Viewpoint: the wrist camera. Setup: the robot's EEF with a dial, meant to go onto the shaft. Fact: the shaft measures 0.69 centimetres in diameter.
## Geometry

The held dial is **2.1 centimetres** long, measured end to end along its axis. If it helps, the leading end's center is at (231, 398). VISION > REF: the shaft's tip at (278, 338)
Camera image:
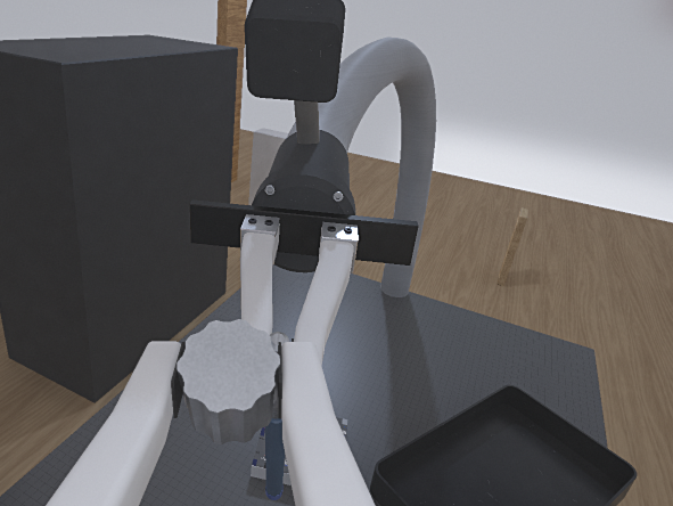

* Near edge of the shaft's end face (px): (278, 344)
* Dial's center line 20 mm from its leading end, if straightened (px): (226, 361)
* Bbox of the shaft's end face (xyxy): [271, 333, 284, 344]
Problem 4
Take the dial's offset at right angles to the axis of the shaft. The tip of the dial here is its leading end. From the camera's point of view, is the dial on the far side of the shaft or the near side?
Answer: The near side
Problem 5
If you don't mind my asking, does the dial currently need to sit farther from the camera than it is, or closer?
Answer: farther
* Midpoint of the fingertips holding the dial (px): (232, 358)
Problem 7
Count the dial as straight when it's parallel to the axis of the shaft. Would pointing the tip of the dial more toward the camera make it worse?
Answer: No
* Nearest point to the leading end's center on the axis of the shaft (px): (278, 336)
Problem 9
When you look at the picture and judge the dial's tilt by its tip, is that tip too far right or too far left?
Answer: The tip is too far left.
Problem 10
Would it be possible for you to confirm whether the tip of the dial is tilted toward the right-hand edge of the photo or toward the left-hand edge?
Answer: It is tilted toward the left-hand edge.
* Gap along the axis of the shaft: 1.2 mm
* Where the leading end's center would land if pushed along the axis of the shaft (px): (231, 400)
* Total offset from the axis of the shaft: 23.5 mm
